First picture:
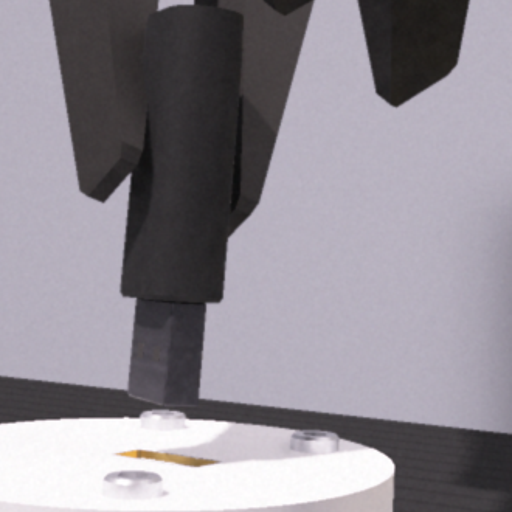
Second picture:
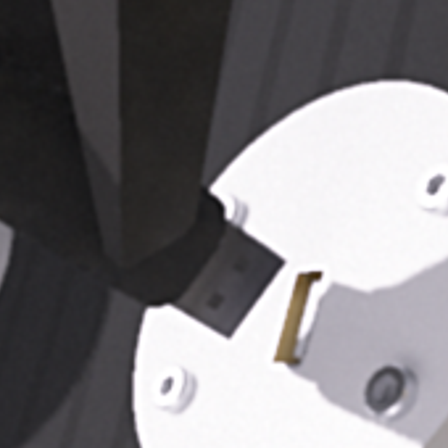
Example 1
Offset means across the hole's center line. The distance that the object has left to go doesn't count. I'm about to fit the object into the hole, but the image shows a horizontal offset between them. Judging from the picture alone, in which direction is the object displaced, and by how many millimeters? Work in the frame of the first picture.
Left, 1.0 mm.
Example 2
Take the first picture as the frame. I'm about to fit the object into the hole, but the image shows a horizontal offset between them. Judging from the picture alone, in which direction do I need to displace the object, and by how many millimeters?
Right, 1.0 mm.
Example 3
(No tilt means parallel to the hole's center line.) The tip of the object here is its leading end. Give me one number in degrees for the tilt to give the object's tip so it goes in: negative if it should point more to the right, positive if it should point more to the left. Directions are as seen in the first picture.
-2°
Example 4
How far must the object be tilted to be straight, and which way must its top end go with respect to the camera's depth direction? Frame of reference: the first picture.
2 degrees, top end toward the camera
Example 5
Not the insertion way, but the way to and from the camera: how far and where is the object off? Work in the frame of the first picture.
1.2 mm too close to the camera
